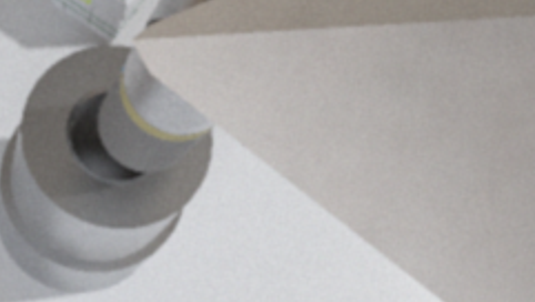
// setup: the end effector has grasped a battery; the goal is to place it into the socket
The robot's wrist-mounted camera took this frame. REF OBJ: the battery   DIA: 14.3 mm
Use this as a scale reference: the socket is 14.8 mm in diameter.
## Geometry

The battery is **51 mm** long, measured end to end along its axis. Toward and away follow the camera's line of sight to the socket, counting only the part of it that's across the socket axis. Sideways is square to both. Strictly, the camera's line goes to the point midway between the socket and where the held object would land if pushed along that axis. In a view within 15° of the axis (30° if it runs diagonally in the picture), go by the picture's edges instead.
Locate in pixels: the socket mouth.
(118, 133)
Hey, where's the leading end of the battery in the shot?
(145, 125)
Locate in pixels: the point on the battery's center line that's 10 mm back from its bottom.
(162, 103)
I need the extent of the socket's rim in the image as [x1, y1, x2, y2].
[70, 89, 165, 179]
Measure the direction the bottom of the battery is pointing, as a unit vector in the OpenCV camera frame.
[-0.17, 0.39, 0.90]
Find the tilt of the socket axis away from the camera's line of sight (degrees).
21.9°
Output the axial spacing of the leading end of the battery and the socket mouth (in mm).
7 mm
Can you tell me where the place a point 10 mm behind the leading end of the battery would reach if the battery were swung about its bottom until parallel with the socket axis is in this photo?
(160, 100)
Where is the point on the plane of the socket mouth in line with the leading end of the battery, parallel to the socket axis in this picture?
(136, 141)
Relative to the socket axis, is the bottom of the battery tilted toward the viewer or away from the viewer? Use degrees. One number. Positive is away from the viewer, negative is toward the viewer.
1.0
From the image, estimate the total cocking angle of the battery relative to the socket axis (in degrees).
2.6°
